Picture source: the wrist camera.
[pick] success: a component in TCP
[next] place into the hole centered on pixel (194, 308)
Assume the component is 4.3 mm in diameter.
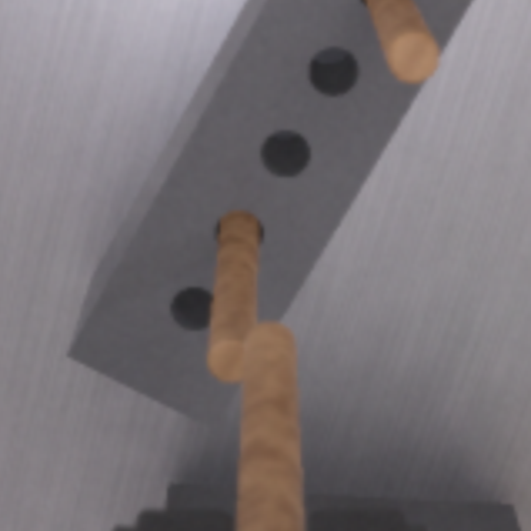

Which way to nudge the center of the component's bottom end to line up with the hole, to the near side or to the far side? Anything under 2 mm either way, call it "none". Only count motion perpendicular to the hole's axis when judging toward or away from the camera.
Far side
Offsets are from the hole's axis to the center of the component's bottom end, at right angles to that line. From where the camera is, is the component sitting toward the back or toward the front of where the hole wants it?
front
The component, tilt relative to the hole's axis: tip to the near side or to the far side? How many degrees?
0 degrees
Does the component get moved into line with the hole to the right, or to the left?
left
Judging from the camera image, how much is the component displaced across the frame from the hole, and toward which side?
7.4 mm toward the right
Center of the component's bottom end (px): (270, 343)
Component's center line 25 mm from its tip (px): (270, 504)
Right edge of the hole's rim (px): (218, 310)
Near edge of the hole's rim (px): (196, 287)
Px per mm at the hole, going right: 9.0
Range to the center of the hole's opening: 15.3 cm
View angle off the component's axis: 26 degrees
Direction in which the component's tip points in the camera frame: [0.00, -0.20, 0.98]
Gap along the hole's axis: 37.2 mm
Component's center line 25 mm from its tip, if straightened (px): (270, 504)
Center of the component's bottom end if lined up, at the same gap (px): (172, 482)
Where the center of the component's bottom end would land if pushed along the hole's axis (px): (270, 194)
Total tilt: 0 degrees
